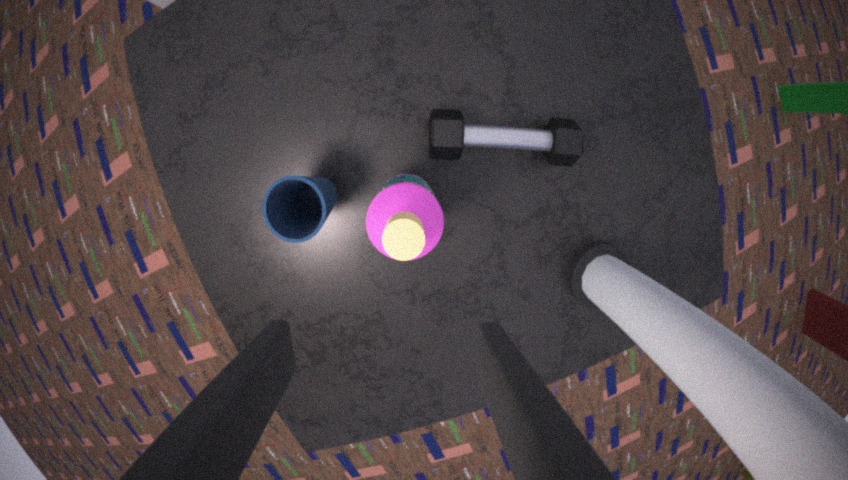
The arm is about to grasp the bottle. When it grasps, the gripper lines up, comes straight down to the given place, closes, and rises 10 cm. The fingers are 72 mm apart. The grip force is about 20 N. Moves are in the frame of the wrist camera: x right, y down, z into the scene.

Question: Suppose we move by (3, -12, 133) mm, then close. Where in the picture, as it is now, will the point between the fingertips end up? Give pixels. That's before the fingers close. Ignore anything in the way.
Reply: (406, 280)

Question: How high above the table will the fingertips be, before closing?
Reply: 164 mm

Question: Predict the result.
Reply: The fingers miss it, and close on air.
